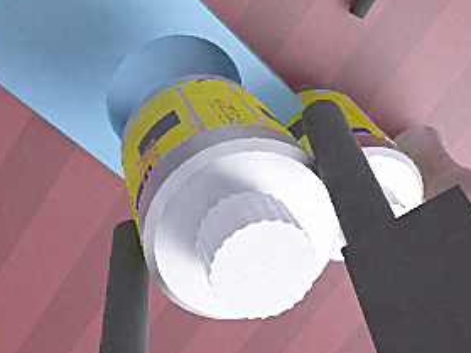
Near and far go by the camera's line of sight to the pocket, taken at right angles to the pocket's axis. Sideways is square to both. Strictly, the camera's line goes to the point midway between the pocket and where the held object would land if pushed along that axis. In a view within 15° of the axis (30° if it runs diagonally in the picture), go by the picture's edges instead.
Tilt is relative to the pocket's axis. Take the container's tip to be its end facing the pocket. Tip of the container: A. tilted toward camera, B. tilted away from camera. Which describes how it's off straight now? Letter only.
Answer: B

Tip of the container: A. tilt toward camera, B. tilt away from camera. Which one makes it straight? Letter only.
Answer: A
